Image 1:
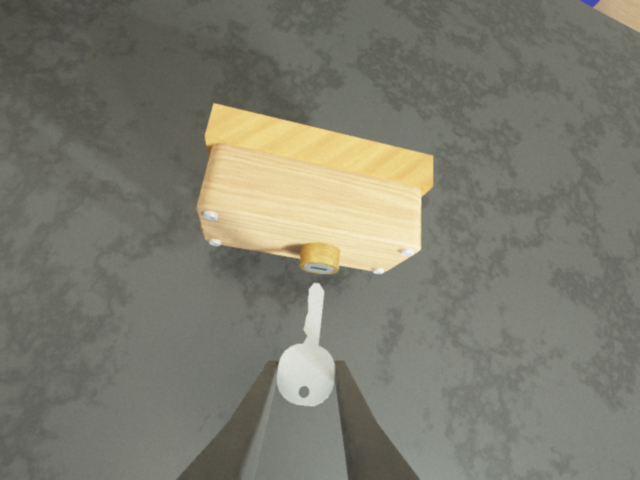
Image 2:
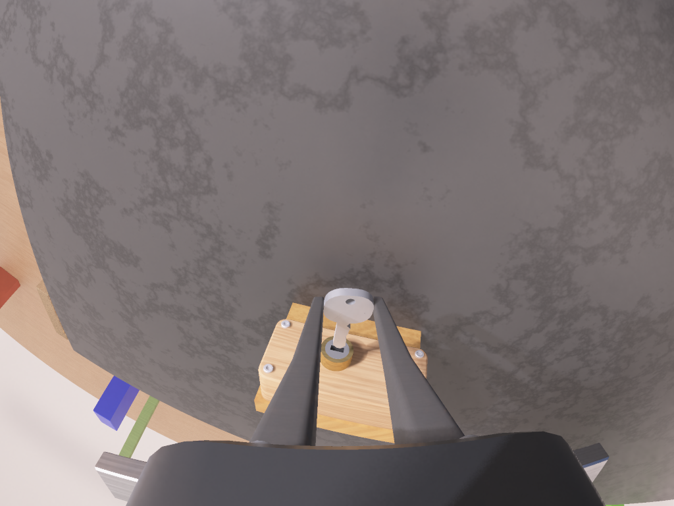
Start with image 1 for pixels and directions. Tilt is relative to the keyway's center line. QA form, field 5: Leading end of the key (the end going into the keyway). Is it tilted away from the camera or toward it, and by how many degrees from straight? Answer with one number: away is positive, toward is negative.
7°
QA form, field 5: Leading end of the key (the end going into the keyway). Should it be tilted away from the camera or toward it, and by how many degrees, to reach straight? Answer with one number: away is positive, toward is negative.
-7°
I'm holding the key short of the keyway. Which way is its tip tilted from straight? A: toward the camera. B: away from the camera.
B
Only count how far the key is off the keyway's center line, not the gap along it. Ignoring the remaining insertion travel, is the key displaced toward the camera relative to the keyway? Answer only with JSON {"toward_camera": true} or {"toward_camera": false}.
{"toward_camera": true}
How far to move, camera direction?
3.4 mm away from the camera.
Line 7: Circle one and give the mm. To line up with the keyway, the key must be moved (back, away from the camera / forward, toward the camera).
Back, away from the camera, 3.4 mm
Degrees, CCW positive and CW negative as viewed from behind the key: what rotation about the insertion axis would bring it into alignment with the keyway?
-12°
